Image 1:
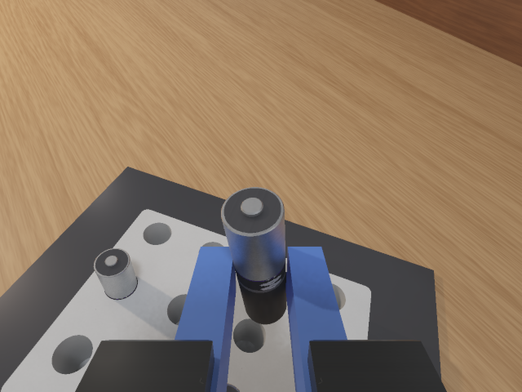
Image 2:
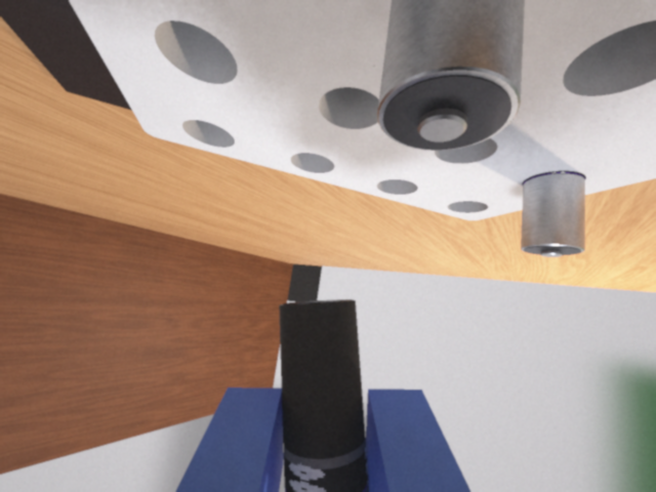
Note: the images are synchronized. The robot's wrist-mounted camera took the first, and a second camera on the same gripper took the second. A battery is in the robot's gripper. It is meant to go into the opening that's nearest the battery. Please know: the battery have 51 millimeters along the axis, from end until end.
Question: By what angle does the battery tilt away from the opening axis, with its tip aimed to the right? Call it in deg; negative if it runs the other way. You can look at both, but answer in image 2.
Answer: -12
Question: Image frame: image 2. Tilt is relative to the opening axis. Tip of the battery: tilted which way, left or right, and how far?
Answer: 12° to the left
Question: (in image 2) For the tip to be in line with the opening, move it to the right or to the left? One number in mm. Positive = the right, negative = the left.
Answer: +1.2
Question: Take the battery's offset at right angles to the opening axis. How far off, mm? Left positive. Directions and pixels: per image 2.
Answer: 1.2 mm
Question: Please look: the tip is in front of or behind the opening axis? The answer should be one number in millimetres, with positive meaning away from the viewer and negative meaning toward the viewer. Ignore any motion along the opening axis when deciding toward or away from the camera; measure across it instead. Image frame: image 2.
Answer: -4.3
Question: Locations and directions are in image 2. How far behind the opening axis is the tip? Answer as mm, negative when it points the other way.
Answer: -4.3
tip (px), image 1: (265, 303)
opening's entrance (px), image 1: (249, 335)
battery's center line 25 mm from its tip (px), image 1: (260, 266)
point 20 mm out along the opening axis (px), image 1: (254, 317)
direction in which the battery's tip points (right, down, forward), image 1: [0.07, 0.67, 0.74]
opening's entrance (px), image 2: (350, 110)
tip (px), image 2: (317, 301)
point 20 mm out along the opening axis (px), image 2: (338, 194)
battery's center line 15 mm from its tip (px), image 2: (321, 386)
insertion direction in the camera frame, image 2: [0.14, -0.98, 0.16]
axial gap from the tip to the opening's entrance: 42.8 mm
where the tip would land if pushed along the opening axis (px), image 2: (347, 96)
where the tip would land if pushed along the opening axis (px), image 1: (252, 345)
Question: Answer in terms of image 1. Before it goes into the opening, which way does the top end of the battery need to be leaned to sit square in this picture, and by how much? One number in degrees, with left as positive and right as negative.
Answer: -11°
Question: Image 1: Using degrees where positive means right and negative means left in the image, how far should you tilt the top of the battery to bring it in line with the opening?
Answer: 11°
